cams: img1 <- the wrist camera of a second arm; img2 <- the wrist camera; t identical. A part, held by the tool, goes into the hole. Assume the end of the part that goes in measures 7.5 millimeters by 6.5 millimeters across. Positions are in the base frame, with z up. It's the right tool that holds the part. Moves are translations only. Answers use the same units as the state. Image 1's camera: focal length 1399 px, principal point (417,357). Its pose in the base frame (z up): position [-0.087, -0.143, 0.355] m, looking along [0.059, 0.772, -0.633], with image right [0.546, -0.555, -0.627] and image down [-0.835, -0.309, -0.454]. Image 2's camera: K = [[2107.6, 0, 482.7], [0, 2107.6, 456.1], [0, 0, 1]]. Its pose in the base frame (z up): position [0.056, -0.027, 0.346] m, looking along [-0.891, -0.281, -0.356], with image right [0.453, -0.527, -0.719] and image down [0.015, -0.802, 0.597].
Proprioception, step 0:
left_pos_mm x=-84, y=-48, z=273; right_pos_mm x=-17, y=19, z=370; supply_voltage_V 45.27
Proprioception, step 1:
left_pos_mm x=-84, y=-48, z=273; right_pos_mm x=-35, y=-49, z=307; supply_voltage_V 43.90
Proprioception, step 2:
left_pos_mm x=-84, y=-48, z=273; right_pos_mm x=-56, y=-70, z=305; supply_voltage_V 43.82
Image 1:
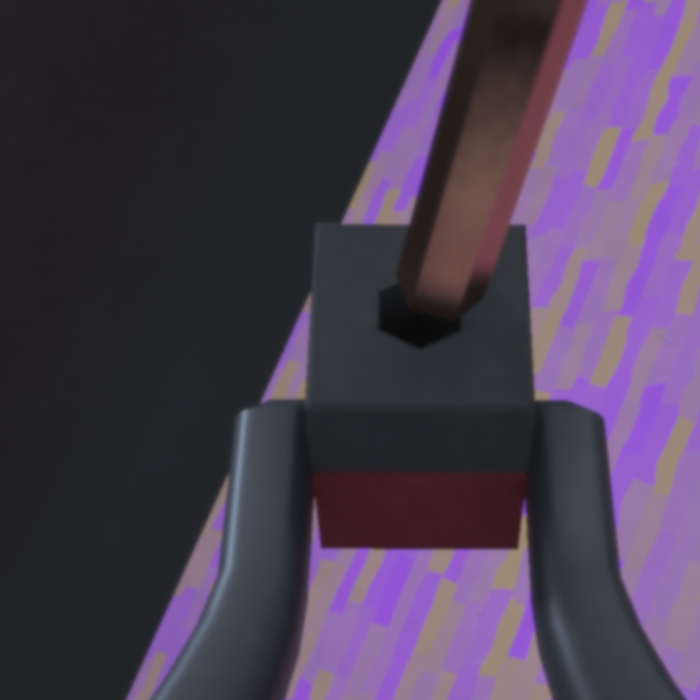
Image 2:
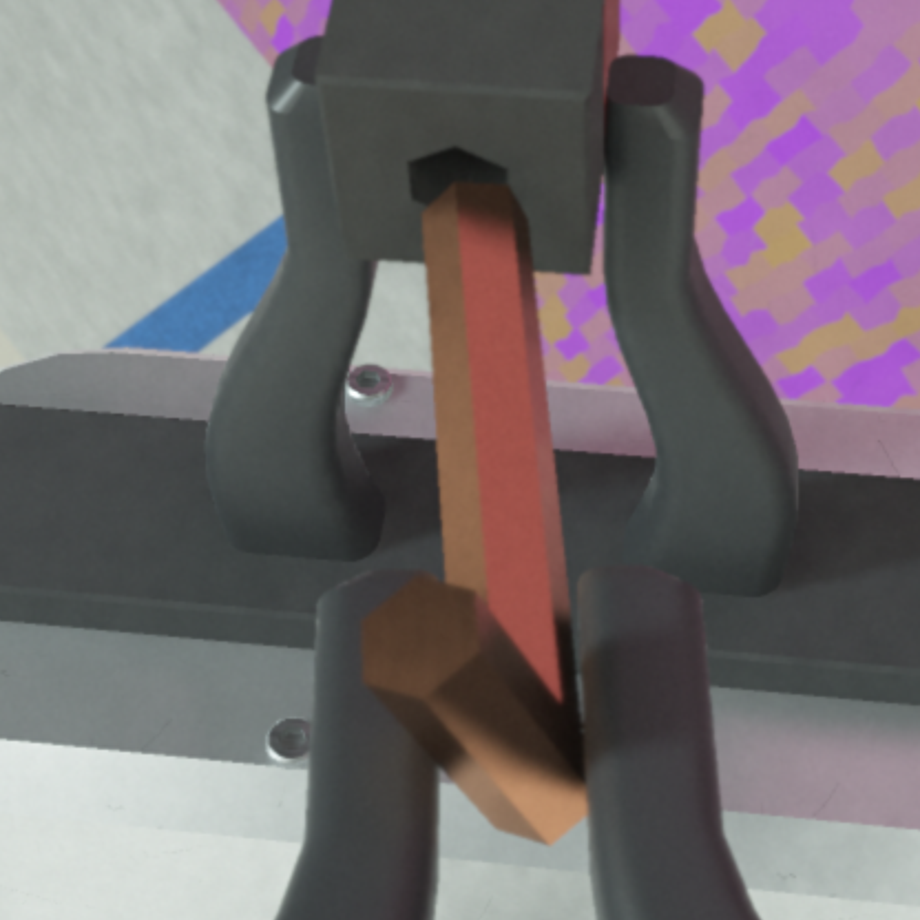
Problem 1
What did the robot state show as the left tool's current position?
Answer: x=-84, y=-48, z=273
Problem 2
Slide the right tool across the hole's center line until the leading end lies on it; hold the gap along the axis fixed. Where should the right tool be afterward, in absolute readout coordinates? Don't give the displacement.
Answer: x=-57, y=-69, z=306
